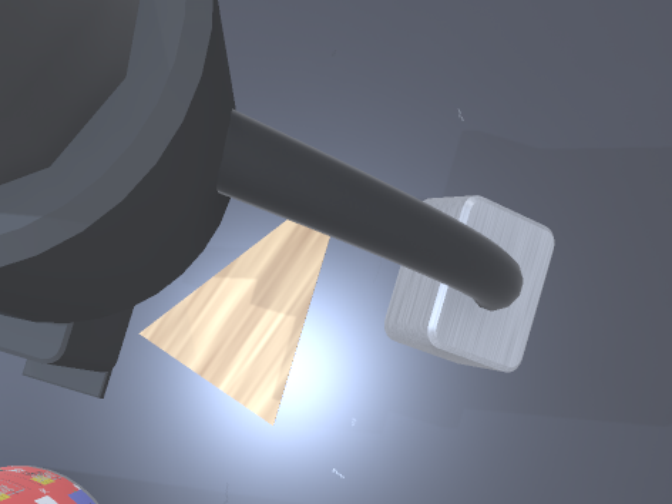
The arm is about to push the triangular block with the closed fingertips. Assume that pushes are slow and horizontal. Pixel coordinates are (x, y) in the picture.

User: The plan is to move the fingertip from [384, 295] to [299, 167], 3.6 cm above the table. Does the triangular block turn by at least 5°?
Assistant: Yes.
